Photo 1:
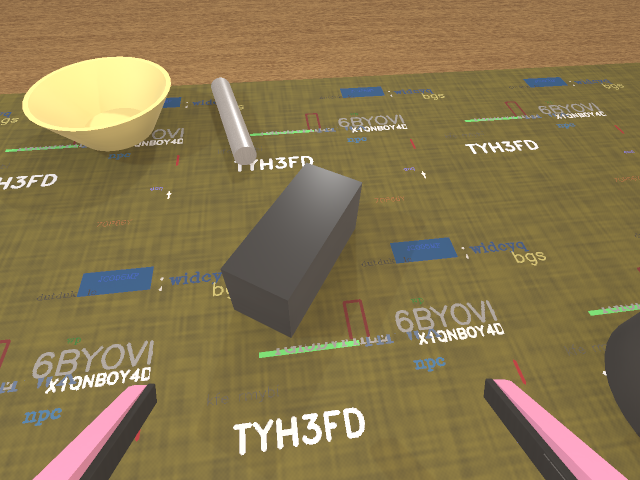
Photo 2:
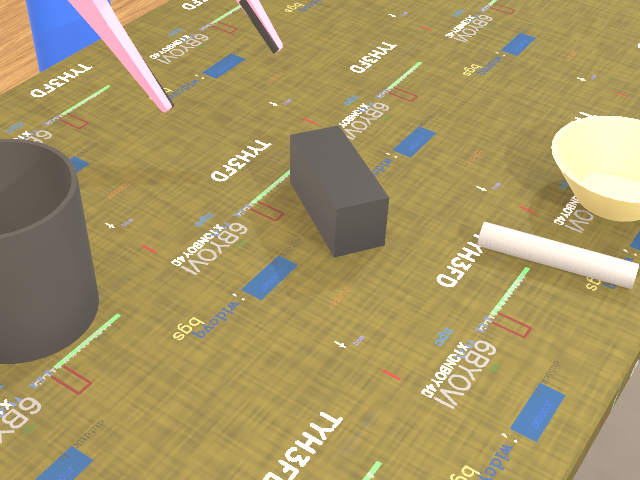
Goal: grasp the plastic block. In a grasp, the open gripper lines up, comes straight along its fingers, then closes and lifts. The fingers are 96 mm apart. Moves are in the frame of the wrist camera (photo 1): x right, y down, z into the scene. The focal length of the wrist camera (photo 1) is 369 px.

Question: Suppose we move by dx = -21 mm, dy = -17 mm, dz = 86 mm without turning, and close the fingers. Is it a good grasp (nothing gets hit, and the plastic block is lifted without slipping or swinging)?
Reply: Yes.

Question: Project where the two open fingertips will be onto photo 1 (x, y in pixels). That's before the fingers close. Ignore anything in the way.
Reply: [189, 292] and [373, 291]

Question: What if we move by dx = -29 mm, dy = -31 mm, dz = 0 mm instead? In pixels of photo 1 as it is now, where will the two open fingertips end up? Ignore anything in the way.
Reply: [56, 286] and [385, 284]

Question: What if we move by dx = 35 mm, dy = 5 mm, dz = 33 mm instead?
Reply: [287, 371] and [536, 367]

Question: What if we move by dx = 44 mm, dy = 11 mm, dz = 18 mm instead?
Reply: [311, 402] and [589, 397]
